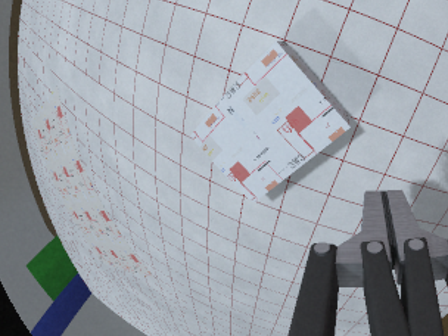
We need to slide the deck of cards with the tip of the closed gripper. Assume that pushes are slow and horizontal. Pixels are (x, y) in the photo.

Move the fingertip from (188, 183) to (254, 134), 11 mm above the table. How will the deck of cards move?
It slides along with almost no turn.
